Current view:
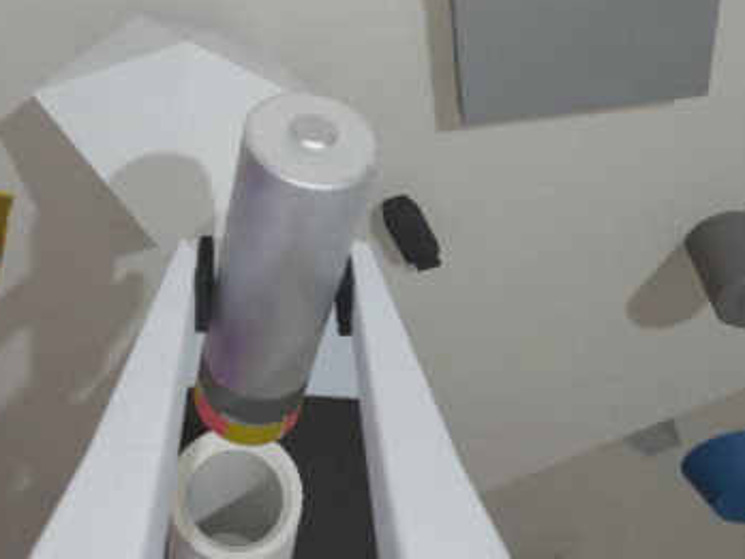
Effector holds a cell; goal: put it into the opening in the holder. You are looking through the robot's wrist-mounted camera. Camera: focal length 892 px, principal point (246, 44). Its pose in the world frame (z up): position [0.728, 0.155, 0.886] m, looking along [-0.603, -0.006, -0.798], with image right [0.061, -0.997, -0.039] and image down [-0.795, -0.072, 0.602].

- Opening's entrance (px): (235, 491)
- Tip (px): (247, 396)
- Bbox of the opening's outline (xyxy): [186, 444, 283, 542]
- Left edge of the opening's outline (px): (187, 485)
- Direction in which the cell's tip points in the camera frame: [-0.14, 0.79, 0.59]
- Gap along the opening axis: 37.9 mm
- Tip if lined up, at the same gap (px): (245, 396)
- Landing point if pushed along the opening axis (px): (236, 491)
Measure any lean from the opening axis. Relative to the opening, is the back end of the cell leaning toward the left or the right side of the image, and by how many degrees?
Toward the right side, 4.6 degrees
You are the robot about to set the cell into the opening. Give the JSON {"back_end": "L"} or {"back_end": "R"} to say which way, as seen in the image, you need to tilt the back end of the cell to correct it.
{"back_end": "L"}
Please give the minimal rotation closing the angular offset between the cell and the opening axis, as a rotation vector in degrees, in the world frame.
[0, -1, 5]
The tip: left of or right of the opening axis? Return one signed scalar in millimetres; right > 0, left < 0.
0.2
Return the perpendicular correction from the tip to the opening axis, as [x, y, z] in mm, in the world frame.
[0.0, 0.2, 0.1]
